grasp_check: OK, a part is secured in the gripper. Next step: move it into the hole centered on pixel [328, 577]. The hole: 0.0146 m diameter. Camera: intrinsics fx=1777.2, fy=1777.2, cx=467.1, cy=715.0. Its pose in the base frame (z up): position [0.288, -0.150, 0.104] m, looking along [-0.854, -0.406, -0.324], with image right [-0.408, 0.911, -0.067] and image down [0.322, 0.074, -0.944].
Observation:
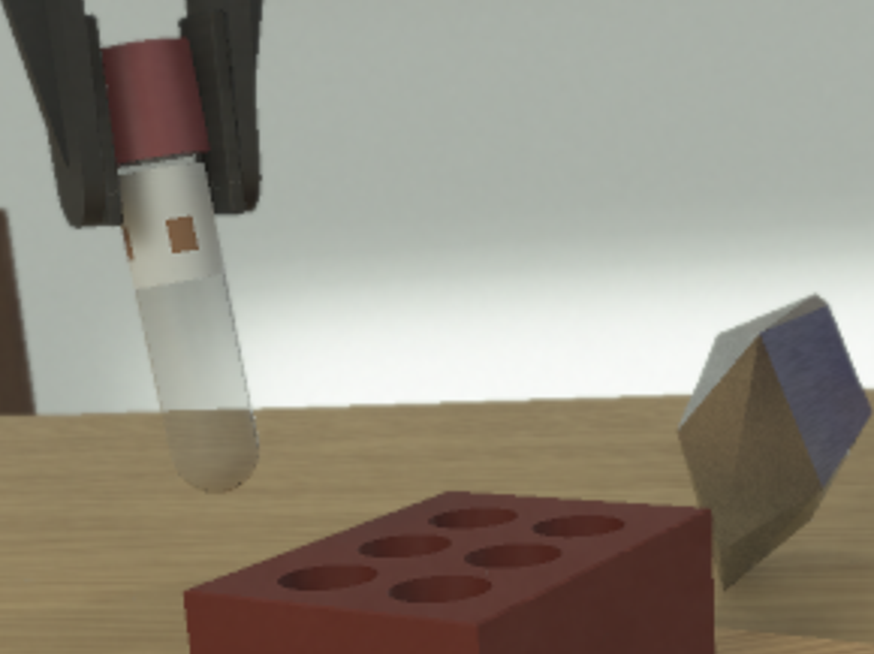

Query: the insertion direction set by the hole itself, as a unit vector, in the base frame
[0.00, 0.00, -1.00]

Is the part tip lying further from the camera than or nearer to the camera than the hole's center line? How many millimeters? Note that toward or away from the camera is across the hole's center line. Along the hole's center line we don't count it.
Further, 9.0 mm

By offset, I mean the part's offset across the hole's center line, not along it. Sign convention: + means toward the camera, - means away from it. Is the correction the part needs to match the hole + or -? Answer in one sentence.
The correction is +.

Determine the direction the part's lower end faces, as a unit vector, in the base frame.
[0.00, 0.11, -0.99]

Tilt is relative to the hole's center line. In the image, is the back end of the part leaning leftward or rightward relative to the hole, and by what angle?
Leftward, 5°

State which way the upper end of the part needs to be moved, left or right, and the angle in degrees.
Right, 5 degrees

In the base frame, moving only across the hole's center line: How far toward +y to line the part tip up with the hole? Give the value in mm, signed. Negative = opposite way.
16.4

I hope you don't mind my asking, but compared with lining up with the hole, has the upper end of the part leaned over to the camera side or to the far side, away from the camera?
Far side

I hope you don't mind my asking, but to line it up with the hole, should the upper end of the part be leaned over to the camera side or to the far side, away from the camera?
Camera side
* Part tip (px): (223, 491)
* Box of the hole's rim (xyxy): [277, 564, 378, 590]
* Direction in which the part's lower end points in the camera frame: [0.17, 0.95, 0.27]
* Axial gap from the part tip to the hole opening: 12.0 mm
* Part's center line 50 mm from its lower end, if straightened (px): (182, 130)
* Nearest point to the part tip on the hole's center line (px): (320, 494)
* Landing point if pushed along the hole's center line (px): (232, 571)
